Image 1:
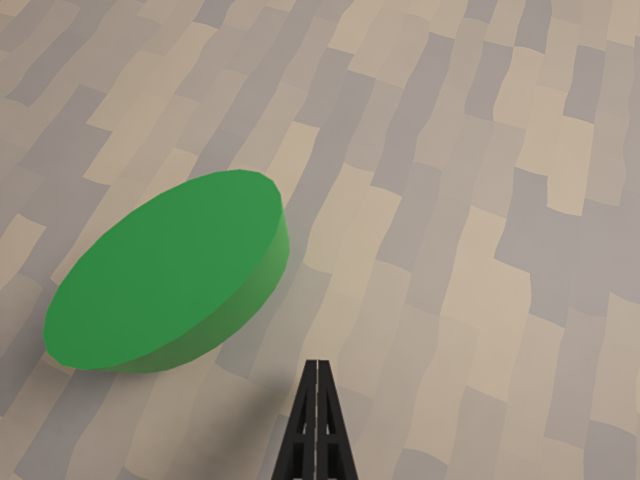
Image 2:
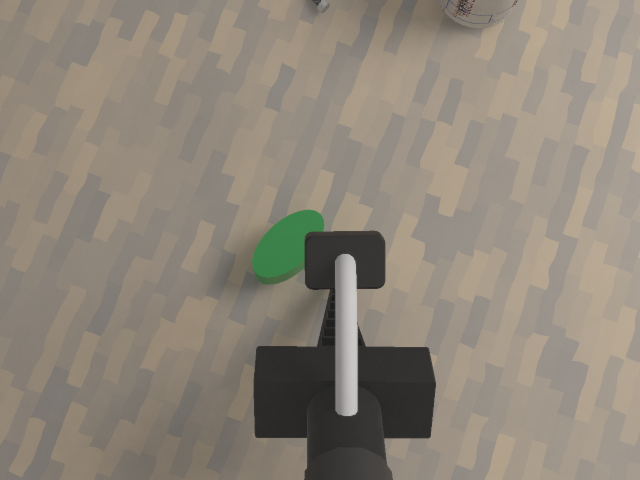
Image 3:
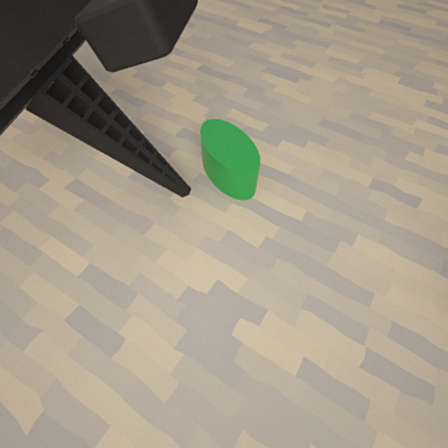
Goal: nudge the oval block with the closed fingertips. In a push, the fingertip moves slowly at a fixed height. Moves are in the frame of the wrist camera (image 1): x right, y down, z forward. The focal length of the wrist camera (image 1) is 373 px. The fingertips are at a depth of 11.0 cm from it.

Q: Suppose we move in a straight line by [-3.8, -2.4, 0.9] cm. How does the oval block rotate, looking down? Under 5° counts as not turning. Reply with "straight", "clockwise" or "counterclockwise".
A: straight

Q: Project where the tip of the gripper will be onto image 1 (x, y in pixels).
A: [198, 285]

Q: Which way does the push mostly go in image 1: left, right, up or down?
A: left

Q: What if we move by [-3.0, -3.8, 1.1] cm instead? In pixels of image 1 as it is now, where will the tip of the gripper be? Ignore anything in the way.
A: [225, 243]

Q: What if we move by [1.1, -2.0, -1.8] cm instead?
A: [360, 317]
